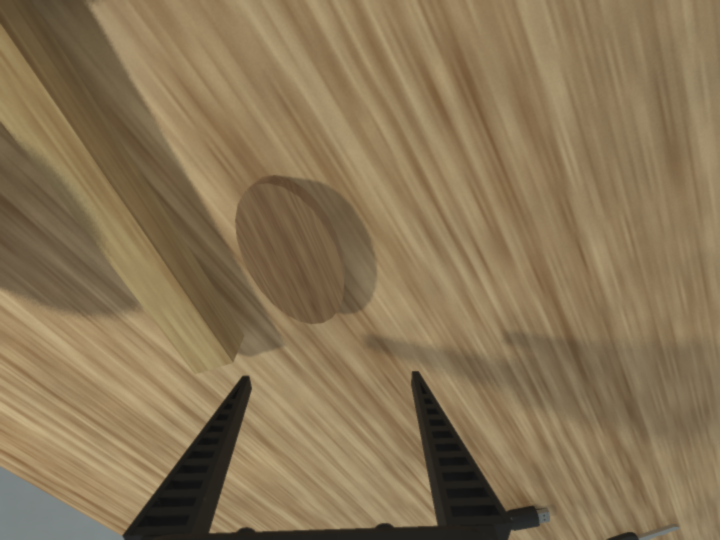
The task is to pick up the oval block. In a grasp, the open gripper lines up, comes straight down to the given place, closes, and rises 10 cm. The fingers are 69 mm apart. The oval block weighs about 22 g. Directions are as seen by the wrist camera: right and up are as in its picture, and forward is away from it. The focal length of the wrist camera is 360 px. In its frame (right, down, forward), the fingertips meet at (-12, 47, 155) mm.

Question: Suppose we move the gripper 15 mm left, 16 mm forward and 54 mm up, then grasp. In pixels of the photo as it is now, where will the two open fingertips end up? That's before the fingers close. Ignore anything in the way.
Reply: (229, 257) and (375, 254)

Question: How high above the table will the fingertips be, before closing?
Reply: 8 mm

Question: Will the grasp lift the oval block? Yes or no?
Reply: Yes

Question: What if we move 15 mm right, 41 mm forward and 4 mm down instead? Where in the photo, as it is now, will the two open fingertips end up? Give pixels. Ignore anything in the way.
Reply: (301, 365) and (428, 362)

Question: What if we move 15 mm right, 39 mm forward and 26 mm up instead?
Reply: (300, 311) and (429, 308)
